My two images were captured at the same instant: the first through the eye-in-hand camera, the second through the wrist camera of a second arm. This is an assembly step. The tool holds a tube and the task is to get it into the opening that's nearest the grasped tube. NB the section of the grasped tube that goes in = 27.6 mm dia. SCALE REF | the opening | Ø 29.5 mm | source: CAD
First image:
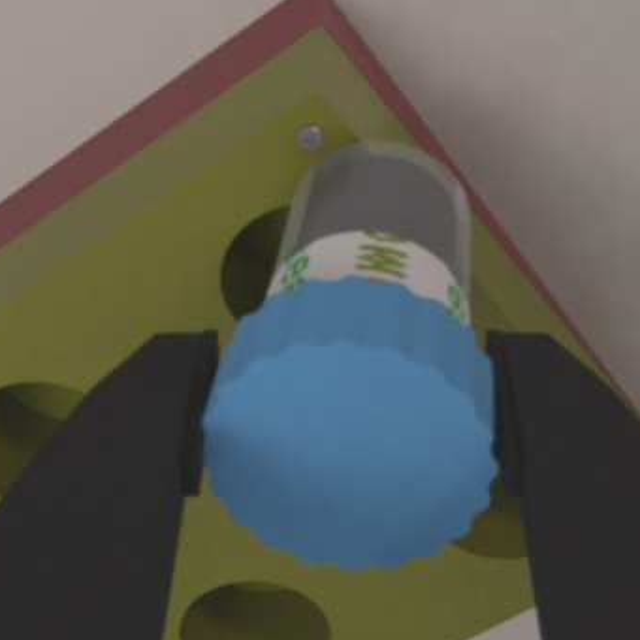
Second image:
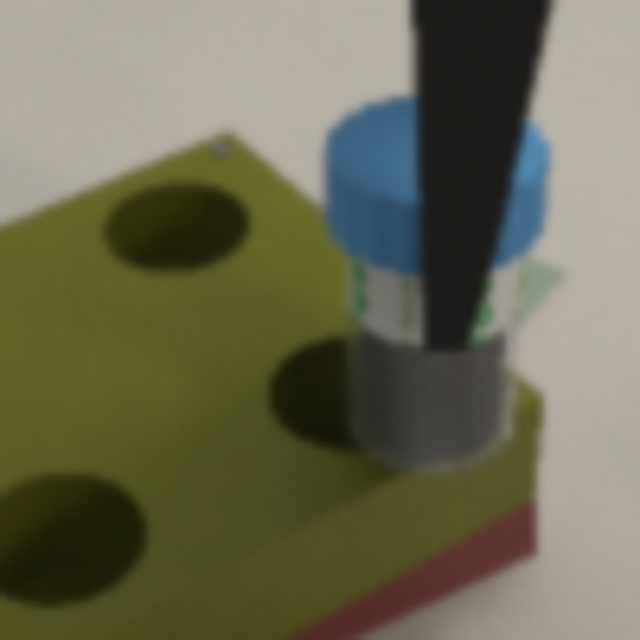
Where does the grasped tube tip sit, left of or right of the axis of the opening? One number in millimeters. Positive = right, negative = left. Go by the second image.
+14

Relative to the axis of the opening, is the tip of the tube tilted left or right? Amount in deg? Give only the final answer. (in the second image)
0°

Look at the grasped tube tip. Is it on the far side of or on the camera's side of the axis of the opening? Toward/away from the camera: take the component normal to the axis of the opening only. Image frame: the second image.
Camera's side

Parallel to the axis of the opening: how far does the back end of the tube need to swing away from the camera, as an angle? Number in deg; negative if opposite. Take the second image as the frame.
-5

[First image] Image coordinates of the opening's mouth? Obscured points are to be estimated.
[310, 281]

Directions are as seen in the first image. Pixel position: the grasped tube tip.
[381, 216]

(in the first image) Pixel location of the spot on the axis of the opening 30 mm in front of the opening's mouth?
[304, 402]

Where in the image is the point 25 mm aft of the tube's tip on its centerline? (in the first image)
[367, 311]

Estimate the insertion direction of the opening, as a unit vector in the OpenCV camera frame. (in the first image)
[0.00, -0.47, 0.88]

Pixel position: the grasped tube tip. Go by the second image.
[430, 425]

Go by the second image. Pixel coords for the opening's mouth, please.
[350, 390]

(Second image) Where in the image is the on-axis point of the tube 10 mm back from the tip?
[432, 379]

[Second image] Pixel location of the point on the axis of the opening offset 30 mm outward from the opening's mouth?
[348, 258]

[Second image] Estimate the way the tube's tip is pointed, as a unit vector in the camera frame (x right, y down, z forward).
[0.04, 0.81, 0.58]

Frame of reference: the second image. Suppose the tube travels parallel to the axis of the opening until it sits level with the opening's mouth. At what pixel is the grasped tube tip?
[430, 436]

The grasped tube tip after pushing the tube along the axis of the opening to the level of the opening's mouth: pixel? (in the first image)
[380, 208]
